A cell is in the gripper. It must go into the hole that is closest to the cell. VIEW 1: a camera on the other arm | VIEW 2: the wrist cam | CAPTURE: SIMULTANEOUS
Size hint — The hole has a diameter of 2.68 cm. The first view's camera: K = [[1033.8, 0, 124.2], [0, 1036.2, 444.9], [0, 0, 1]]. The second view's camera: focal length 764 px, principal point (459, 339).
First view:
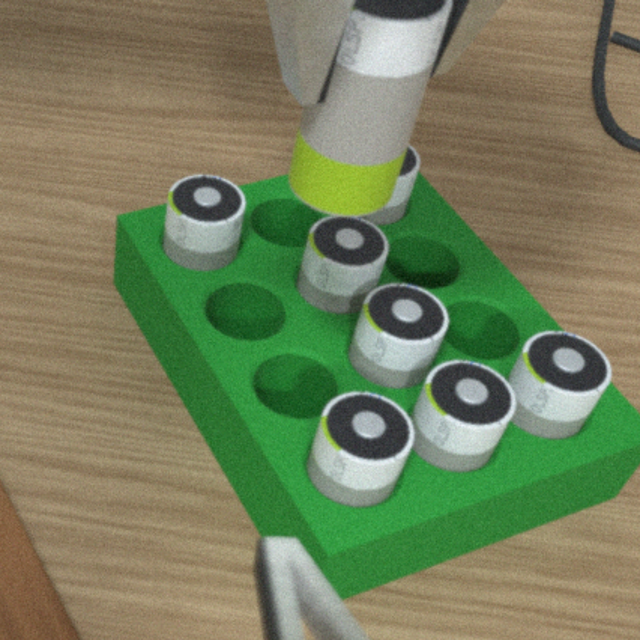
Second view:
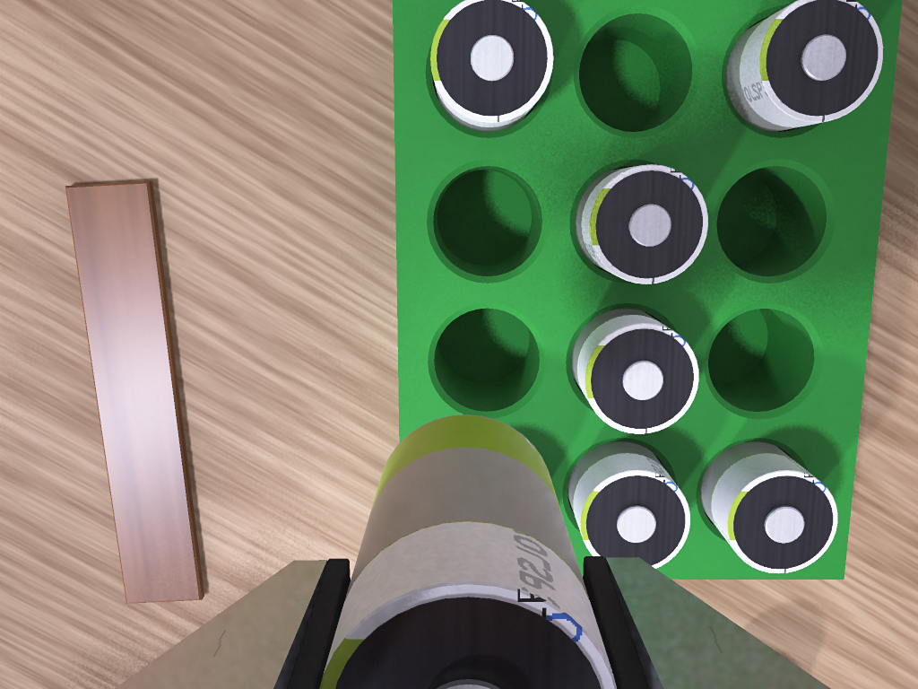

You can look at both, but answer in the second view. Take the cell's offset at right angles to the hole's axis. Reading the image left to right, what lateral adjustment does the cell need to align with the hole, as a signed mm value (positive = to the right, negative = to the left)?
+6 mm

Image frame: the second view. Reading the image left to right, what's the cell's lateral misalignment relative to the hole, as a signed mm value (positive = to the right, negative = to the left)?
-6 mm

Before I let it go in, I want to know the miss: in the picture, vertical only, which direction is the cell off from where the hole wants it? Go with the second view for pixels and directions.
Down
